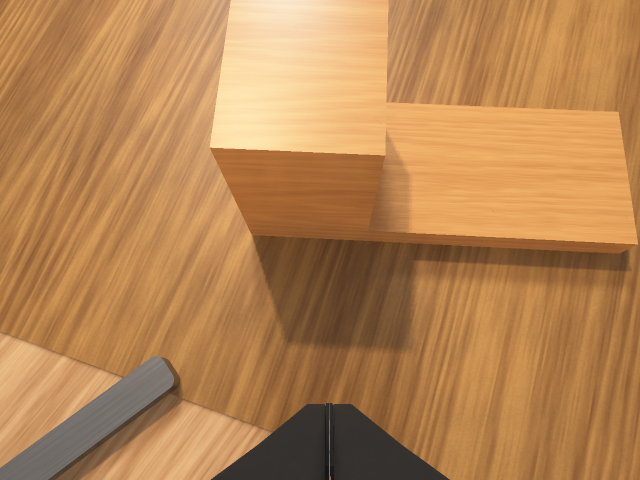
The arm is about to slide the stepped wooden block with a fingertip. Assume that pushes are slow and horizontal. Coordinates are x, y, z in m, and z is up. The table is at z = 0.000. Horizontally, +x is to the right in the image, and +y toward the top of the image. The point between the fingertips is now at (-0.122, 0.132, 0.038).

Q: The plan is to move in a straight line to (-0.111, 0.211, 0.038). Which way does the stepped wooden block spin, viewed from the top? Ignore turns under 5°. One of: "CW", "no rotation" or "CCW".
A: no rotation

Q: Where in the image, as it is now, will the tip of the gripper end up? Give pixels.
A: (359, 166)

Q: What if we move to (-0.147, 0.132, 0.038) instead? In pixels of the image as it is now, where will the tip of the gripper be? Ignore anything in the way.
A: (244, 412)

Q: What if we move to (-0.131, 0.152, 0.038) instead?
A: (298, 340)

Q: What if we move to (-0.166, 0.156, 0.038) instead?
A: (185, 328)

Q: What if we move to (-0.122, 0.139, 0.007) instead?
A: (329, 388)
